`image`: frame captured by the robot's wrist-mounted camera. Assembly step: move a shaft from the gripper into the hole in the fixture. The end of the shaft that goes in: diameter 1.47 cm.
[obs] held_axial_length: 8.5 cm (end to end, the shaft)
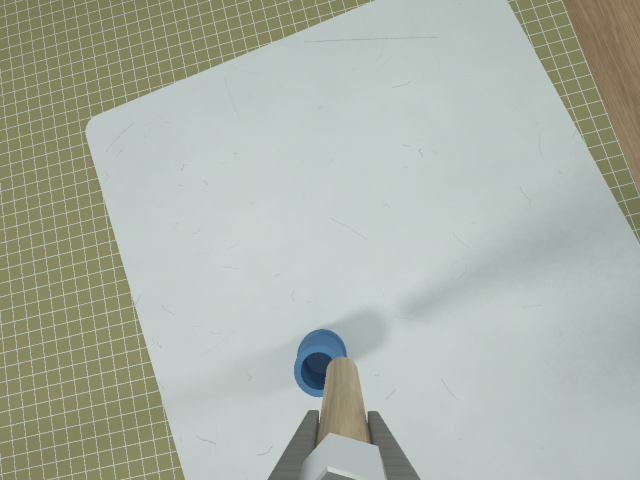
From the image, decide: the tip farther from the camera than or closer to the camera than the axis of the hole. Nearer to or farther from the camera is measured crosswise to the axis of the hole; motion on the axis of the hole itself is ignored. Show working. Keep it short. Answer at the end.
Tip at (342, 371), hole at (318, 370)
Gap along the axis ≈ 11.5 mm
Pushed straight in, it lands at (342, 364)
Its miss has a component of 10.1 px closer to the camera
Scale that way ≈ 2.03 px/mm
Offset = 10.1 / 2.03 = 5.0 mm
Answer: closer
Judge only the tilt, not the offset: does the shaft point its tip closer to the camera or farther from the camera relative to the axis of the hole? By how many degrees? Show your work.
Tip at (342, 371)
50 mm back along its center line: (343, 428)
If it were straight, that would be at (343, 428)
The difference has a component of 0.0 px closer to the camera
At about 3.55 px/mm, that's 0.0 / 3.55 = 0.0 mm
Its back end leans asin(0.0 / 50) = 0° that way
Answer: 0°
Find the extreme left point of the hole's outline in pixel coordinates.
(300, 368)
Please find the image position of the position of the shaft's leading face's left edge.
(330, 370)
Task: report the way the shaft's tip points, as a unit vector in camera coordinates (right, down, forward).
[0.07, 0.11, 0.99]
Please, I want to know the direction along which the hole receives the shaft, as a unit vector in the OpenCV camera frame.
[0.07, 0.11, 0.99]
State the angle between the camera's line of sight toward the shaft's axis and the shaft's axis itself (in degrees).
18°
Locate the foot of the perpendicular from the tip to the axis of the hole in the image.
(316, 379)
